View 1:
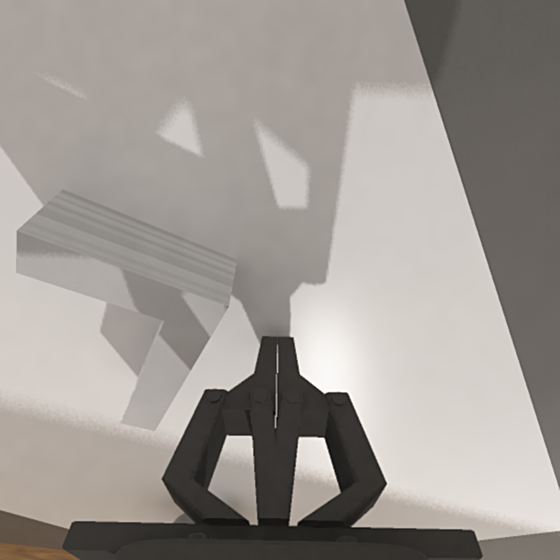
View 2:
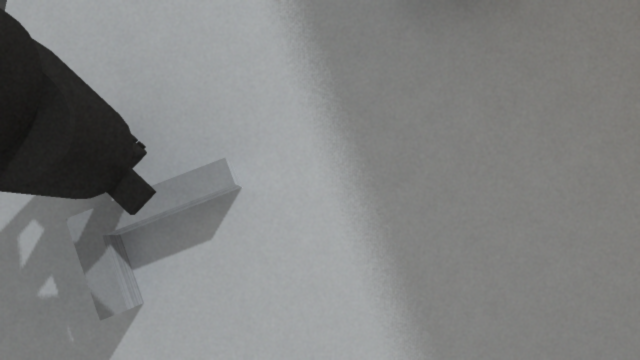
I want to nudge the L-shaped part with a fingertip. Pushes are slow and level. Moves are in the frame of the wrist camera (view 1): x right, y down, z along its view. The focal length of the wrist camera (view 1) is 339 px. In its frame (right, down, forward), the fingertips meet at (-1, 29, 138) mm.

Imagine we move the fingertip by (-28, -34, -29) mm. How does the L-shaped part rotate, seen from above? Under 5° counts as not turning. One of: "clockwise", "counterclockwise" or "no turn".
counterclockwise

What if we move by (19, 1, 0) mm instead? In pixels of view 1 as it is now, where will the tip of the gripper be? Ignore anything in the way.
(323, 353)
